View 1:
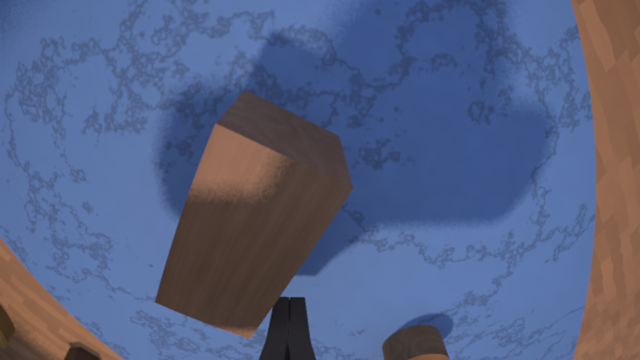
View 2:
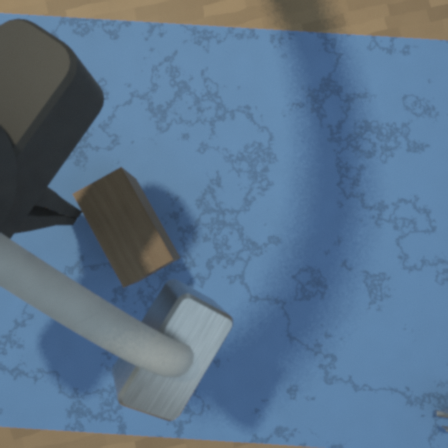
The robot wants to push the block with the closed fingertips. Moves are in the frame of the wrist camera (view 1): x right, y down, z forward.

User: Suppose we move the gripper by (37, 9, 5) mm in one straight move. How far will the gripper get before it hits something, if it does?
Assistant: All the way

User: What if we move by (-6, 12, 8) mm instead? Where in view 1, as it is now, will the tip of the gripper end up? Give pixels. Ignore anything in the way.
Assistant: (280, 326)
